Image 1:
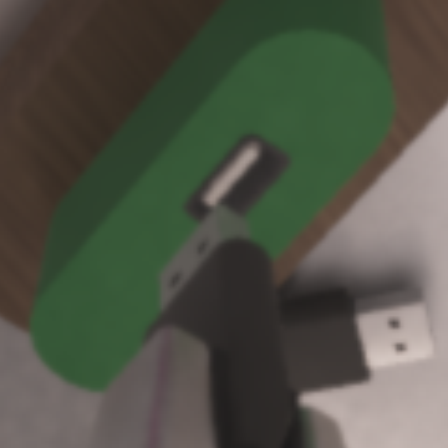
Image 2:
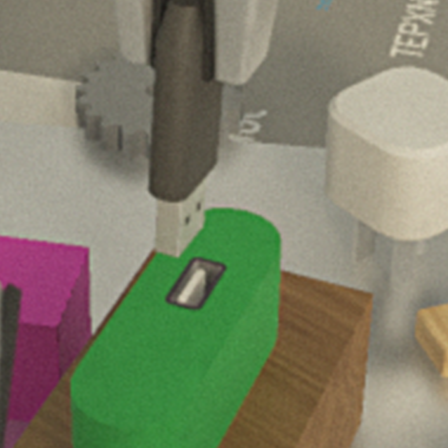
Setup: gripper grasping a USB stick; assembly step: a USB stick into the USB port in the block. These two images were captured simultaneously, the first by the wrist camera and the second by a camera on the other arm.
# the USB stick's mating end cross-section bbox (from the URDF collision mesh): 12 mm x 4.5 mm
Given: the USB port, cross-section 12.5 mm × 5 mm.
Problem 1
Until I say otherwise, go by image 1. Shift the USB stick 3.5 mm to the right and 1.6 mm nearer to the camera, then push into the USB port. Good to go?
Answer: No. Tilt the USB stick's back end 4° to the left and 5° further from the camera, pivoting on its tip. Then make that move, and push it straight in.
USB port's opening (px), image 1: (236, 184)
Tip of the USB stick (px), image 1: (203, 248)
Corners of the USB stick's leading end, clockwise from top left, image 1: (217, 201), (249, 221), (189, 293), (158, 275)
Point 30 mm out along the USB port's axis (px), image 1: (230, 335)
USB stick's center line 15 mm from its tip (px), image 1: (207, 316)
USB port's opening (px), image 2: (196, 283)
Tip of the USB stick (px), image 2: (178, 238)
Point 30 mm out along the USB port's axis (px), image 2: (198, 143)
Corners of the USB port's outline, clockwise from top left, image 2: (196, 260), (222, 266), (196, 307), (169, 300)
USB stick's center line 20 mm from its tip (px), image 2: (185, 136)
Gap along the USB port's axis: 11.6 mm
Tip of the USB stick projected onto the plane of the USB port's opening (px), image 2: (178, 291)
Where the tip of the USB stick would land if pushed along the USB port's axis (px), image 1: (207, 194)
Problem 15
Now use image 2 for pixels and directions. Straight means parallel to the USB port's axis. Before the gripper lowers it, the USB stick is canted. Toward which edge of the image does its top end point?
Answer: Right
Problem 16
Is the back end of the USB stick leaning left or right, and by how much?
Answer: Right, 3°
